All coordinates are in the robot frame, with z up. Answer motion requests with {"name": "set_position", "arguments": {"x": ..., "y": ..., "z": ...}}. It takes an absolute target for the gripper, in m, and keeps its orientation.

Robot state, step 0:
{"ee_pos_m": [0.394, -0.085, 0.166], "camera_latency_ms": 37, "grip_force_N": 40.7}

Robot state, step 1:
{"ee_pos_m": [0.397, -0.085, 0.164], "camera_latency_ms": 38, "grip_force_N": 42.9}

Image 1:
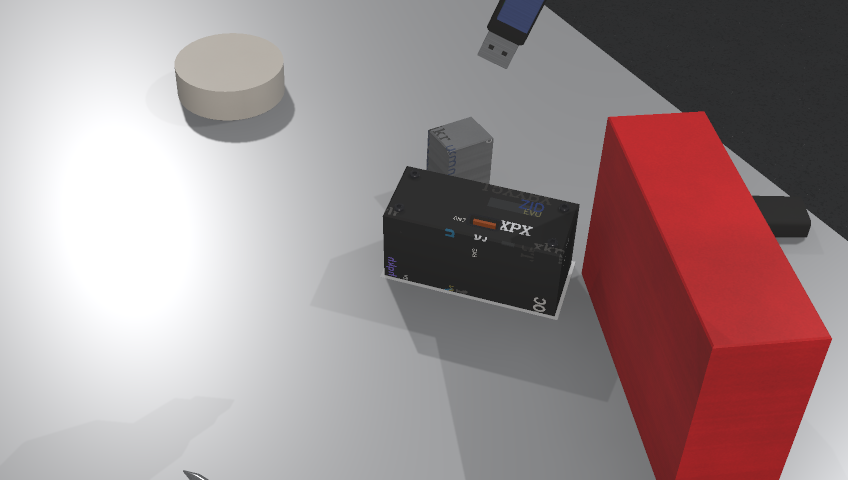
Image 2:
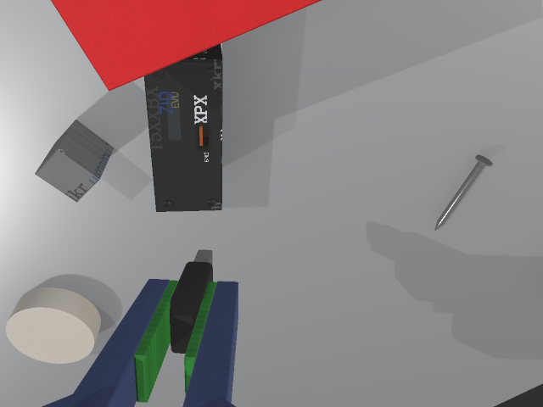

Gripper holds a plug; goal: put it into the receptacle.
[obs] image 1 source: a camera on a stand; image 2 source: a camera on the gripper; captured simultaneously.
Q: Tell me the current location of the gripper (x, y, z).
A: [0.397, -0.085, 0.164]
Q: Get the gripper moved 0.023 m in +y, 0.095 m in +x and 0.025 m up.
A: {"name": "set_position", "arguments": {"x": 0.492, "y": -0.062, "z": 0.189}}
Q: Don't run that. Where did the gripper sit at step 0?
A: [0.394, -0.085, 0.166]
